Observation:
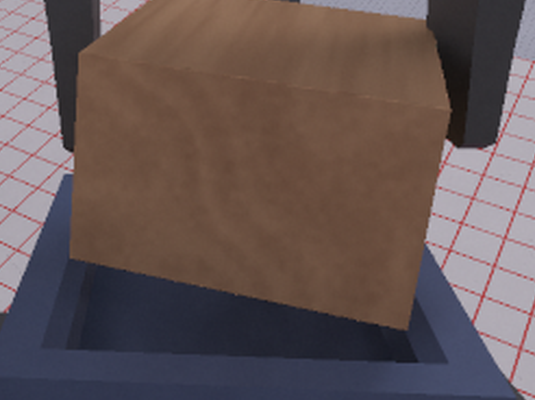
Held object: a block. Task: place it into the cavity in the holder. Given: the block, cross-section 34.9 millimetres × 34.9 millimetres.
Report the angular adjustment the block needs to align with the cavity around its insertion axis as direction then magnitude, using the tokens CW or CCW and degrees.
CCW 12

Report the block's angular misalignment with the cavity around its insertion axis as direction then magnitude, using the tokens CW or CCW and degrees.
CW 12

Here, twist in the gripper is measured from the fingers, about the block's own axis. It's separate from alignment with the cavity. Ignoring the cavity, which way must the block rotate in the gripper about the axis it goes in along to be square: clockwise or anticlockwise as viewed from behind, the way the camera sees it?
anticlockwise

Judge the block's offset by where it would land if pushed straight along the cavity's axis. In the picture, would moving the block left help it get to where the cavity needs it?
Yes

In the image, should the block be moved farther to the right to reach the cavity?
No

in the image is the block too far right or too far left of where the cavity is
too far right

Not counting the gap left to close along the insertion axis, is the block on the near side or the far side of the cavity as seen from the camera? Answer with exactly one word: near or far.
far

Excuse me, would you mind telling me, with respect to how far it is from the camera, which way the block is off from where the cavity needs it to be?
Too far from the camera

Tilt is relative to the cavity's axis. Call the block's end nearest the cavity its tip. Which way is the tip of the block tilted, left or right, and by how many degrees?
Left, 4 degrees

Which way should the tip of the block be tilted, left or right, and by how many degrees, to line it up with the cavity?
Right, 4 degrees

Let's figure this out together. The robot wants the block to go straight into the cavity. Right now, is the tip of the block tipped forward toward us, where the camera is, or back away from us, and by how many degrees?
Back away from us, 2 degrees.

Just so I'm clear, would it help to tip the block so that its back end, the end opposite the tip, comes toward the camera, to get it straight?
No
